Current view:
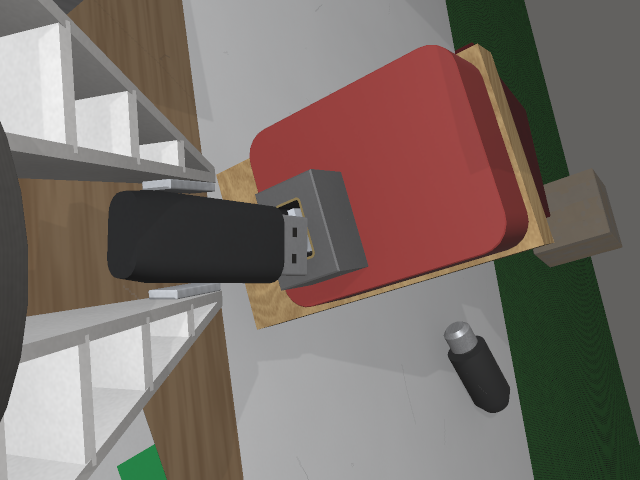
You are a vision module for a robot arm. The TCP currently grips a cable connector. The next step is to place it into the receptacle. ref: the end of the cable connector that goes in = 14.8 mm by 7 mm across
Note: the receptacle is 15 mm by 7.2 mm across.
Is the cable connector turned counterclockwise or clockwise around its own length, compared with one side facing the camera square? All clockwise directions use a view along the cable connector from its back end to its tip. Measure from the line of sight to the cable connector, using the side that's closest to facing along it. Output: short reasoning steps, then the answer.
Across its tip, its midline runs from (297, 275) to (298, 218)
Square to the camera, that would run from (295, 275) to (299, 218)
So it's rolled about 5° counterclockwise
=> Counterclockwise

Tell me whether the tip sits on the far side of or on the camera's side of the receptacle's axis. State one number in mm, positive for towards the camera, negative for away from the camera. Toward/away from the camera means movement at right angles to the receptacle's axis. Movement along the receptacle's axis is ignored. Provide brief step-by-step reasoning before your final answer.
Tip at (297, 246), receptacle at (294, 231)
Gap along the axis ≈ 1.3 mm
Pushed straight in, it lands at (300, 246)
Its miss has a component of 4.8 px towards the camera
Scale that way ≈ 3.15 px/mm
Offset = 4.8 / 3.15 = 1.5 mm
=> 1.5

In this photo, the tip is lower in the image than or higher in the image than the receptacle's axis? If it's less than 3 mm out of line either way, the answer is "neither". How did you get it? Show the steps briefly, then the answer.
Tip at (297, 246), receptacle at (294, 231)
Gap along the axis ≈ 1.3 mm
Pushed straight in, it lands at (300, 246)
Its miss has a component of 15.8 px down in the image
Scale that way ≈ 3.86 px/mm
Offset = 15.8 / 3.86 = 4.1 mm
=> Lower

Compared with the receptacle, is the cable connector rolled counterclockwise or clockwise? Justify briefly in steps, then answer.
Across its tip, its midline runs from (297, 275) to (298, 218)
Matched to the receptacle, that would run from (303, 274) to (292, 219)
So it's rolled about 15° clockwise
=> Clockwise

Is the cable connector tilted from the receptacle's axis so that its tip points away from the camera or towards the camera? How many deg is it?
Towards, 7°

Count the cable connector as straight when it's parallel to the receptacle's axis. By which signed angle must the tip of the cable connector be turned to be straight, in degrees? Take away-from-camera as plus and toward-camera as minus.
+7°
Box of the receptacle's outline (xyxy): [276, 199, 313, 262]
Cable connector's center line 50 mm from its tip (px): (123, 234)
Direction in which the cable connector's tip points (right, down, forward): [0.65, 0.06, 0.76]
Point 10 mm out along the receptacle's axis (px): (271, 232)
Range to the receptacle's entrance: 16.0 cm
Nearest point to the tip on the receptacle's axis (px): (291, 231)
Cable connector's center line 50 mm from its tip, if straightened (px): (144, 260)
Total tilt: 9°
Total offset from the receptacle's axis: 4.4 mm
